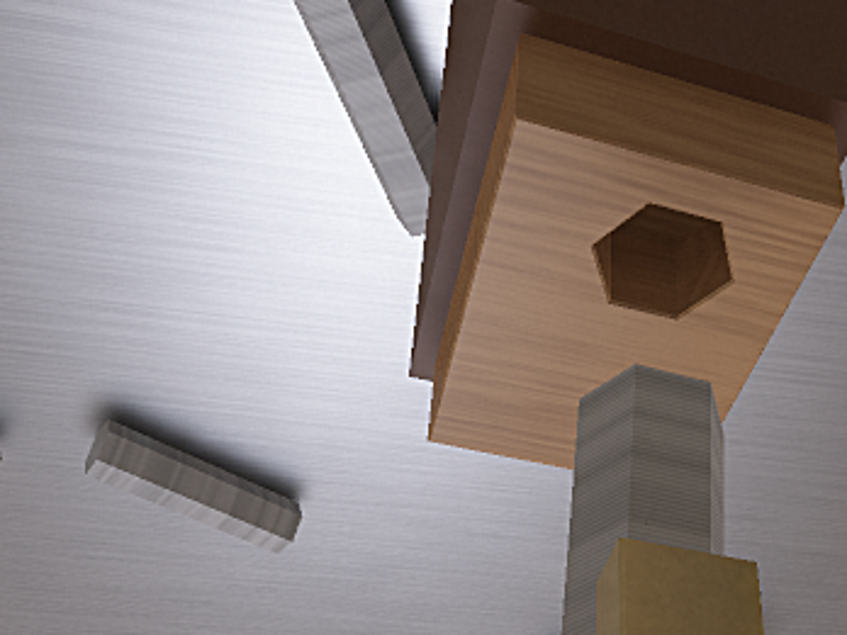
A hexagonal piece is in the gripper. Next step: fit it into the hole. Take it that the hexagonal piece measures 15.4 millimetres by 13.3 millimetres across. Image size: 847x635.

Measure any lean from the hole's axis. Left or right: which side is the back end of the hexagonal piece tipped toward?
Left
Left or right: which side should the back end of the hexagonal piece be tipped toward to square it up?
Right
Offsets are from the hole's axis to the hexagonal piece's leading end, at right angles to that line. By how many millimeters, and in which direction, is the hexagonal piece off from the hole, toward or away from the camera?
1 mm toward the camera
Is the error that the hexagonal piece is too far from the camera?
No
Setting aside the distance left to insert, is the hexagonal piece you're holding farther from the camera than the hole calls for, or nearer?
Nearer
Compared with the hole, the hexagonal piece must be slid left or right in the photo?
Right
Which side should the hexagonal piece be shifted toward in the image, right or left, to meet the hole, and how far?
Right, 2 mm
